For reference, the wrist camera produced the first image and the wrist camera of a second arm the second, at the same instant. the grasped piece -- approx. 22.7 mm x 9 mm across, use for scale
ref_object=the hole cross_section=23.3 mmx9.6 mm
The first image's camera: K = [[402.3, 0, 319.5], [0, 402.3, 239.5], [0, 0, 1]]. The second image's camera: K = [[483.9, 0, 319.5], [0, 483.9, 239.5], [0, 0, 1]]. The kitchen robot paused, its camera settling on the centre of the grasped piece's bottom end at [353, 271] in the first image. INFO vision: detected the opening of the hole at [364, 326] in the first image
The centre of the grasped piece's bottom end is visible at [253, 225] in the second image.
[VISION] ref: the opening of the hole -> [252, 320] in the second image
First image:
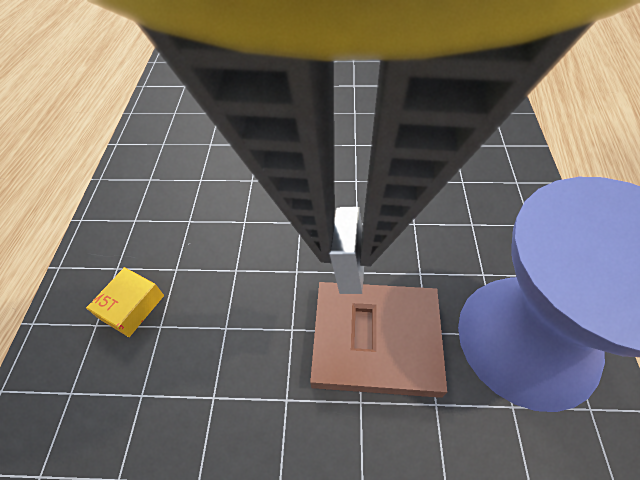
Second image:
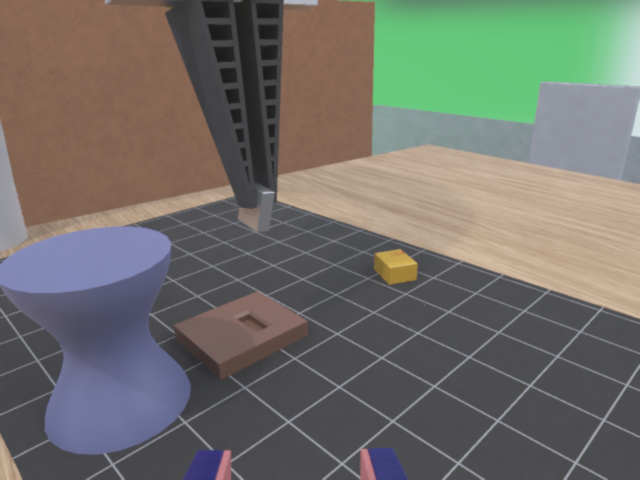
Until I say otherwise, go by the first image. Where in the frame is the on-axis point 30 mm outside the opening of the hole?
[367, 302]

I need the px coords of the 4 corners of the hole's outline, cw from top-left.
[355, 306], [372, 307], [372, 348], [354, 346]

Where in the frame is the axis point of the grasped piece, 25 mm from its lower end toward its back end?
[345, 230]

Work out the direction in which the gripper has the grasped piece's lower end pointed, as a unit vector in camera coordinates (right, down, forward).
[0.17, 0.66, 0.73]

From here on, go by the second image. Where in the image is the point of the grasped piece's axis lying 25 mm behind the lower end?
[258, 187]

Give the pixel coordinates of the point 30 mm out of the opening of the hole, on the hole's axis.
[249, 280]

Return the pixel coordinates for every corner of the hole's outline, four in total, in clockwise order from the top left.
[236, 316], [248, 311], [268, 324], [256, 330]

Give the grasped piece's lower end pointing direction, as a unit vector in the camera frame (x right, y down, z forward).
[-0.17, 0.92, 0.36]

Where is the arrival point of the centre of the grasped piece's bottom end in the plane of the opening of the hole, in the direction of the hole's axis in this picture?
[259, 314]

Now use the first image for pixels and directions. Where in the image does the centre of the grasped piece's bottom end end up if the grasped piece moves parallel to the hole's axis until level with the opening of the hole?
[348, 331]

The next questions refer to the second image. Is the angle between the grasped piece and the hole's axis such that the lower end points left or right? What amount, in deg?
Left, 11°

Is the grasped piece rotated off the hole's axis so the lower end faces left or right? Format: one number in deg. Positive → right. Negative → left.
-11

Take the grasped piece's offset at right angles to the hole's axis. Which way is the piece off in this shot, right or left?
It's off to the right.

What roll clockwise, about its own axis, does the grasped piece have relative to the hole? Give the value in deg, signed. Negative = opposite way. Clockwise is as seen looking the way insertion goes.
2

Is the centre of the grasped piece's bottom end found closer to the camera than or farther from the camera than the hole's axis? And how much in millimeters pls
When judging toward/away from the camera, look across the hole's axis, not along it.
Farther, 7.4 mm

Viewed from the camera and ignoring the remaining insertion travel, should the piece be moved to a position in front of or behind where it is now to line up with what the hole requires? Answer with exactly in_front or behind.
in_front
